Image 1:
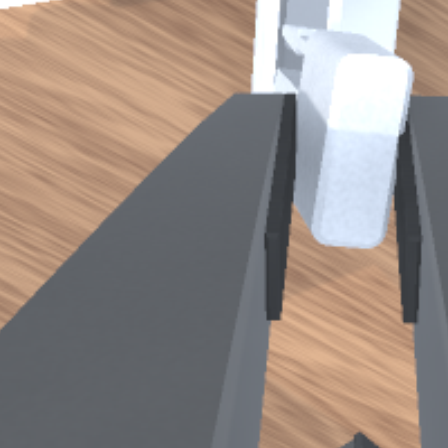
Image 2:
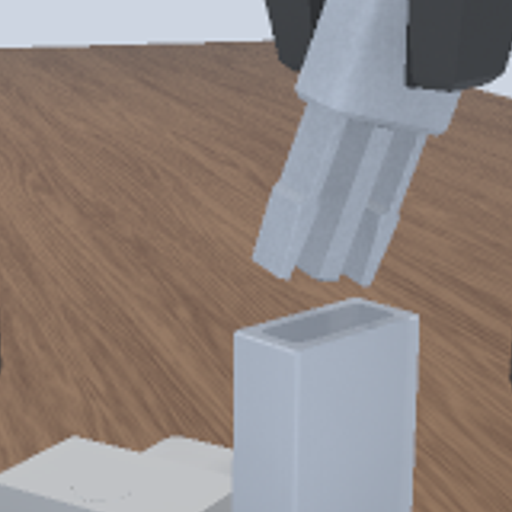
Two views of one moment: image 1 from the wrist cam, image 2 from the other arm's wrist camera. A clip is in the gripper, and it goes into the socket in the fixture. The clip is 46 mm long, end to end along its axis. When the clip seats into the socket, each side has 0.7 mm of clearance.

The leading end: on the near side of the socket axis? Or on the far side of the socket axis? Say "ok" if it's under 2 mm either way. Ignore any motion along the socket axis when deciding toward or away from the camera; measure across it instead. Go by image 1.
Far side
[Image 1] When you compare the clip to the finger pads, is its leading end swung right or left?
Left
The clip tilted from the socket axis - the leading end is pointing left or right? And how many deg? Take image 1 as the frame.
Left, 13°
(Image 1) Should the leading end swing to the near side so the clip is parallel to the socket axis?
Yes
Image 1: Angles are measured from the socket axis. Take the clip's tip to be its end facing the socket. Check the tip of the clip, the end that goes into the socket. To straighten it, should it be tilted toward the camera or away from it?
Toward the camera
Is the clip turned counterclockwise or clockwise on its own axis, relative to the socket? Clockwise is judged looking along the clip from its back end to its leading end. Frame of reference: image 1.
Clockwise
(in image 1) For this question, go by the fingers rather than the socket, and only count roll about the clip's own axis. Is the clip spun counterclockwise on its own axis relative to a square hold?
No
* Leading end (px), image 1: (295, 81)
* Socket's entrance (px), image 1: (301, 42)
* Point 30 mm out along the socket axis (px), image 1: (289, 114)
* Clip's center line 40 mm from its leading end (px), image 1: (352, 142)
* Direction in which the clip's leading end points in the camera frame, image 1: [-0.19, -0.18, 0.96]
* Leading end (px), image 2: (311, 272)
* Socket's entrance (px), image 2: (328, 322)
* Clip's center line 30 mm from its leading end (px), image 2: (382, 82)
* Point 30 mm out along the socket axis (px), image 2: (333, 126)
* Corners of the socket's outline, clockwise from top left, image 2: (256, 331), (357, 302), (398, 314), (297, 344)
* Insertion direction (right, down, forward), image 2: [0.00, 0.97, 0.24]
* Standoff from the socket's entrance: 8.5 mm
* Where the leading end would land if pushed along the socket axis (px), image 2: (310, 327)
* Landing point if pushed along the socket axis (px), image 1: (298, 63)
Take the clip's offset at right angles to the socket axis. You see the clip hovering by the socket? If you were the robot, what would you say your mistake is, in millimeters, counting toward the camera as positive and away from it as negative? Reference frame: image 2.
+2.7 mm
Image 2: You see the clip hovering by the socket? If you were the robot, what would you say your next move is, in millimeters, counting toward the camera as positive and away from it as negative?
-2.7 mm
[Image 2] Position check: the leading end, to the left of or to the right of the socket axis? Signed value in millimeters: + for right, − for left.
-2.7
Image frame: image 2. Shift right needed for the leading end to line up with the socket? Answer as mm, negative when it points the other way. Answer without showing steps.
2.7
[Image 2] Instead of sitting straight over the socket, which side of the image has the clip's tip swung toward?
Left
